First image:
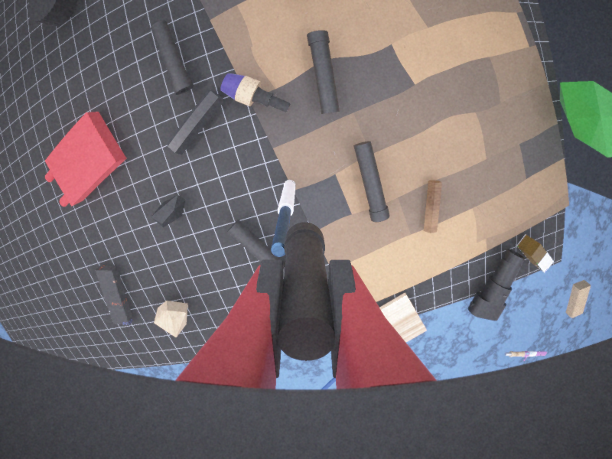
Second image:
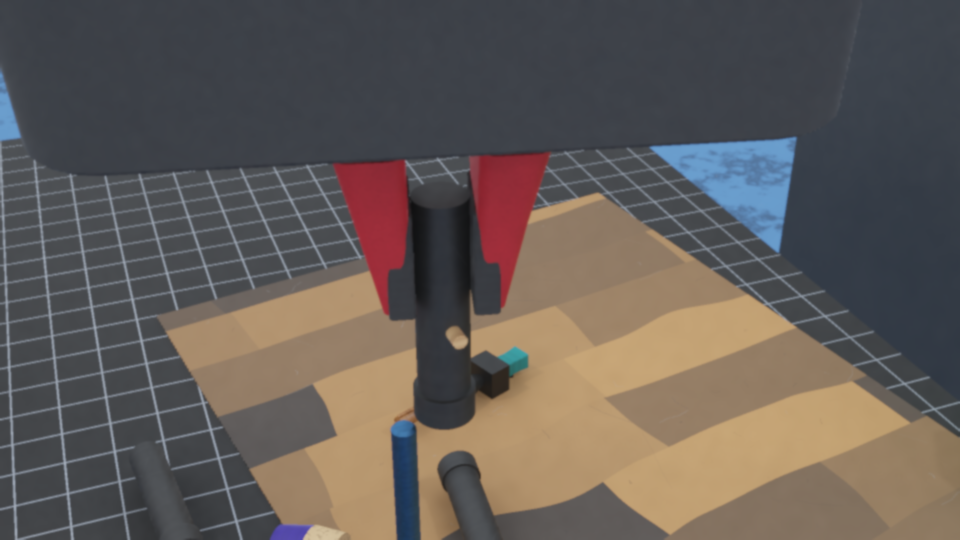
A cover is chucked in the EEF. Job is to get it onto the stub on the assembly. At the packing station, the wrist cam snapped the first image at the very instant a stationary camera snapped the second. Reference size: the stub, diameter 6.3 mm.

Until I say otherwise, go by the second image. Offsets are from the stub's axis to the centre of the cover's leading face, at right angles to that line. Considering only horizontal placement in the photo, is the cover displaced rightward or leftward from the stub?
It's displaced rightward.
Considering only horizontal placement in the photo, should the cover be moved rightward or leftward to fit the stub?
It should be moved leftward.
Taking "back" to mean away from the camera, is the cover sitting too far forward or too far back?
too far back
